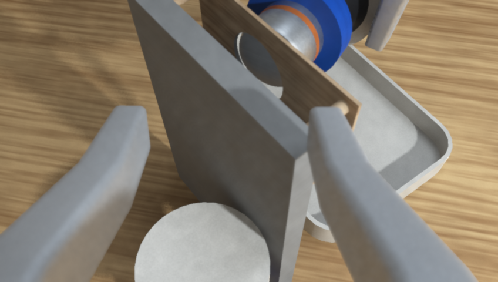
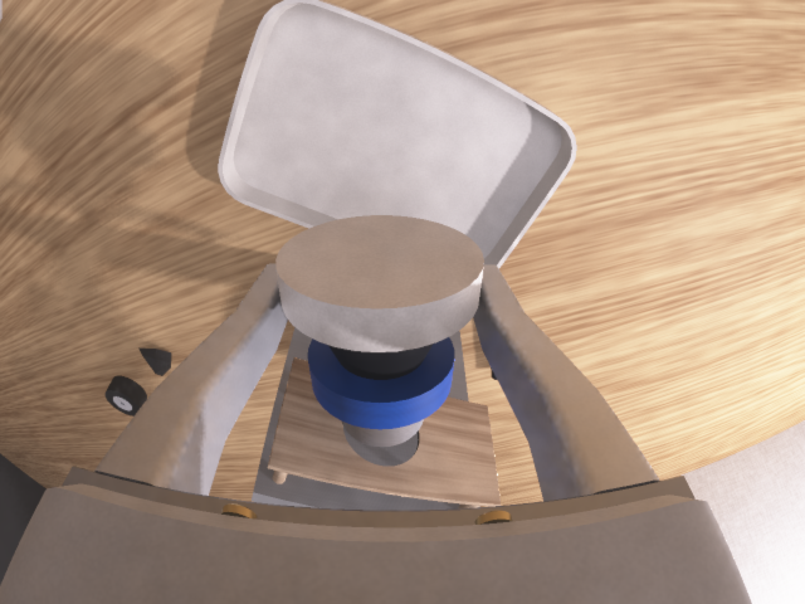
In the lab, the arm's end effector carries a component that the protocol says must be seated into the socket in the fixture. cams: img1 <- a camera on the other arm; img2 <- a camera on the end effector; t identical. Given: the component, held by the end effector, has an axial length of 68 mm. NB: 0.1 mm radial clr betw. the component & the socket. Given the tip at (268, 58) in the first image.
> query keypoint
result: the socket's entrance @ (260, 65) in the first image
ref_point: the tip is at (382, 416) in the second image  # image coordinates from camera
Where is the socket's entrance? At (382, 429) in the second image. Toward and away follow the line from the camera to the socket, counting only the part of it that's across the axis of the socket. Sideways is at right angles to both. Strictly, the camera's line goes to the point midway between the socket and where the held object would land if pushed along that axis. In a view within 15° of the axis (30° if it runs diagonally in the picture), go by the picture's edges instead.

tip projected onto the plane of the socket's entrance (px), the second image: (376, 424)
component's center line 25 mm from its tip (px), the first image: (295, 27)
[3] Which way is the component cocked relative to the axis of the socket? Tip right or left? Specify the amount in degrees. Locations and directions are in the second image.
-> 22° right
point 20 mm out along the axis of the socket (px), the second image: (401, 402)
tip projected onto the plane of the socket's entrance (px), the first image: (257, 65)
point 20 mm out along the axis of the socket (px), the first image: (296, 42)
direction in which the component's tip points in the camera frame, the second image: [-0.01, 0.85, 0.52]
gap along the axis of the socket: 6.4 mm
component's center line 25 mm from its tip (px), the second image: (381, 367)
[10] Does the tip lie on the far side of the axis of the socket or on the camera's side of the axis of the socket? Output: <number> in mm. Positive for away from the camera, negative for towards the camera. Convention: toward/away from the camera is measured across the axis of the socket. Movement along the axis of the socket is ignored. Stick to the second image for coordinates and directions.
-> 0.8
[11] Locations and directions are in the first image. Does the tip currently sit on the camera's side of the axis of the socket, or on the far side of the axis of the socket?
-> far side
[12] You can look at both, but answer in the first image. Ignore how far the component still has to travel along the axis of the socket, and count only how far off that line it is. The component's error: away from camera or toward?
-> Away from the camera.
